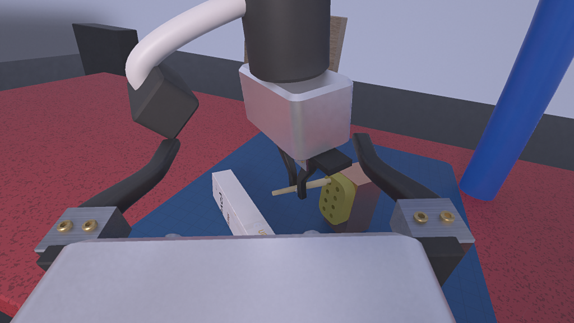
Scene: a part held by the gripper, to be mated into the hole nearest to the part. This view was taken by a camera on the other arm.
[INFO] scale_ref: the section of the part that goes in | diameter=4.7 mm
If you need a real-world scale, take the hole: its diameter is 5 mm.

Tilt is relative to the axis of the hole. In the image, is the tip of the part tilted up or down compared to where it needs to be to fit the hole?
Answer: down
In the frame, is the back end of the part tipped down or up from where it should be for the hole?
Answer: up
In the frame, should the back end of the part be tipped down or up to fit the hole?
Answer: down
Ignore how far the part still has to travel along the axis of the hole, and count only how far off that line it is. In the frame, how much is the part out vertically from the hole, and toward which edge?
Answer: 2 mm, toward the top edge
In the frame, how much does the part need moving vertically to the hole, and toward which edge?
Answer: 2 mm, toward the bottom edge
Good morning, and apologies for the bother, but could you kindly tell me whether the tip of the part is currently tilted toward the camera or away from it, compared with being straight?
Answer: Toward
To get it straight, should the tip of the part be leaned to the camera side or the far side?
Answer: Lean it 3° to the far side.
